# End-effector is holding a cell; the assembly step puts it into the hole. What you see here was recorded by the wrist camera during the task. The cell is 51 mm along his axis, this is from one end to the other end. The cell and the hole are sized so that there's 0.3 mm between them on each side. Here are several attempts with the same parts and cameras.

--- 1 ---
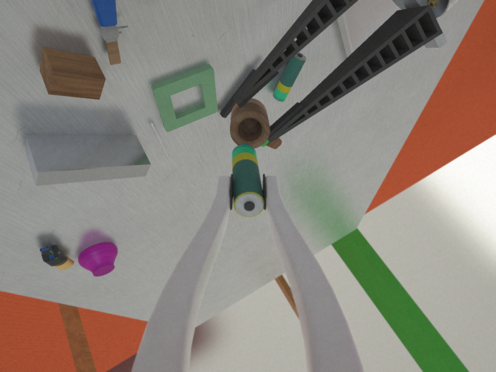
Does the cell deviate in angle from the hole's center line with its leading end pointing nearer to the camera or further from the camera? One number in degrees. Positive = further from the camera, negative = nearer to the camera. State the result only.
-2
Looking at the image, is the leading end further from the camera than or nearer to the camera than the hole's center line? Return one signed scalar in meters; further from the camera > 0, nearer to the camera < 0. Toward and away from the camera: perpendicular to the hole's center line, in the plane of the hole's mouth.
0.010

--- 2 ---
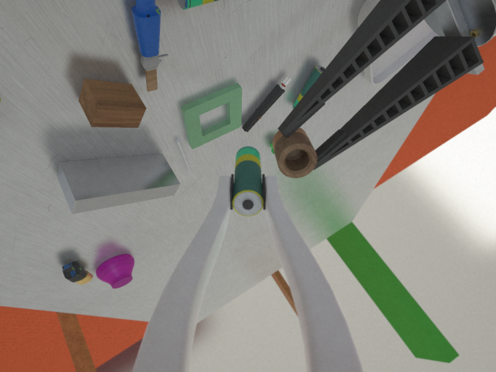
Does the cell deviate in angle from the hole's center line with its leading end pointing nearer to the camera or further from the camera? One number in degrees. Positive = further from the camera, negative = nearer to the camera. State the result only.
4
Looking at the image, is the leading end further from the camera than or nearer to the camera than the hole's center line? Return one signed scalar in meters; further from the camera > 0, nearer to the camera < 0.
-0.013

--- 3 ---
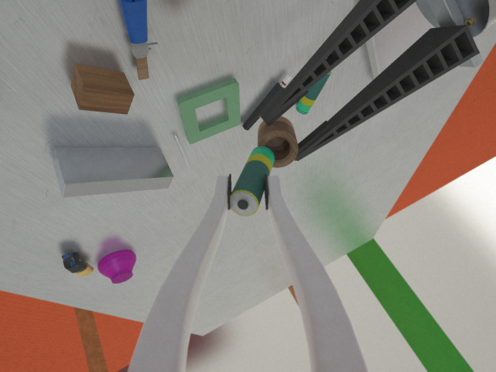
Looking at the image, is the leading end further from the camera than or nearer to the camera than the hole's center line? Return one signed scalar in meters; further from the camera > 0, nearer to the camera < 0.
0.002

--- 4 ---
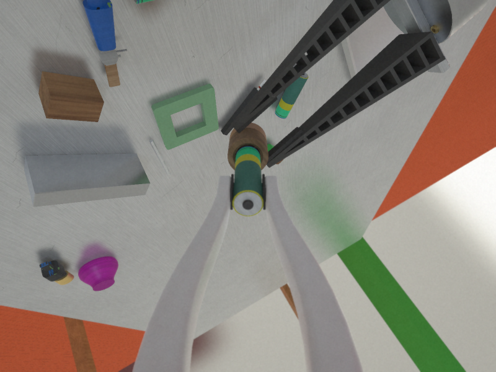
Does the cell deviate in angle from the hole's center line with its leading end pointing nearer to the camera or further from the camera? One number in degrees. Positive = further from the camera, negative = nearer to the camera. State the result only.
0
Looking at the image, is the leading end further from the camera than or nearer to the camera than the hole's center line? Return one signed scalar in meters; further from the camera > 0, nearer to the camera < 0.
0.000

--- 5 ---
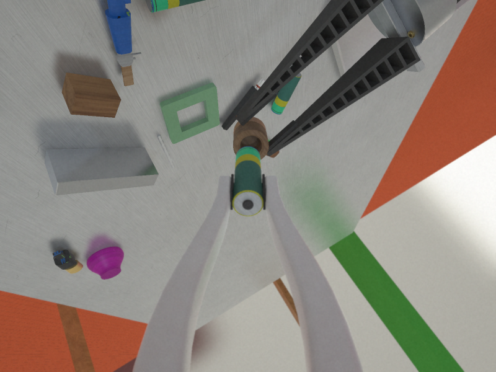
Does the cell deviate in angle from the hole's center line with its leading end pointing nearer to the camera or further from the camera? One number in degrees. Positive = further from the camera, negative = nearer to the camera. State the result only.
0
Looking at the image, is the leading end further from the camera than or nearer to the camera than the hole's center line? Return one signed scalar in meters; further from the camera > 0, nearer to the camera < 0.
-0.006

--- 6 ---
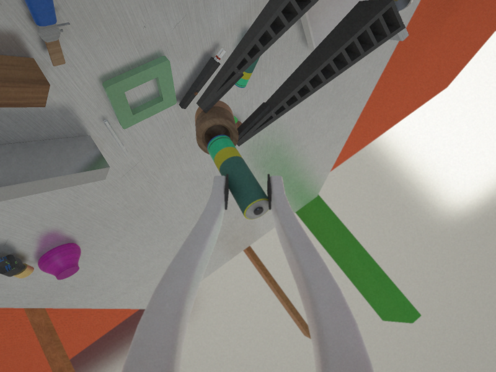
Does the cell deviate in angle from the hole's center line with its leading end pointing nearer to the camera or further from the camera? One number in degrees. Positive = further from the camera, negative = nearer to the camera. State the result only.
-14
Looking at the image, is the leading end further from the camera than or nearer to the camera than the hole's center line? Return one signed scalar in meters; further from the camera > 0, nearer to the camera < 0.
0.002
